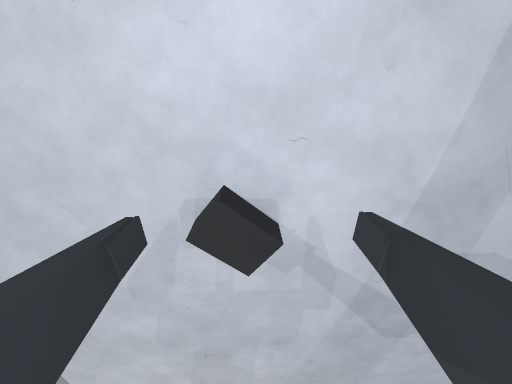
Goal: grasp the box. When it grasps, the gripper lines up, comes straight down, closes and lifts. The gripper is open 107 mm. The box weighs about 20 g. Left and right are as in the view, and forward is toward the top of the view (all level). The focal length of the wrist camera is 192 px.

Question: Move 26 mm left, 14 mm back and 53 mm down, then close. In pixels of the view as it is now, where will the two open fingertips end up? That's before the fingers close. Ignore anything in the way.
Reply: [149, 205] and [286, 202]

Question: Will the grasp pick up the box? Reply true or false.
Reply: false
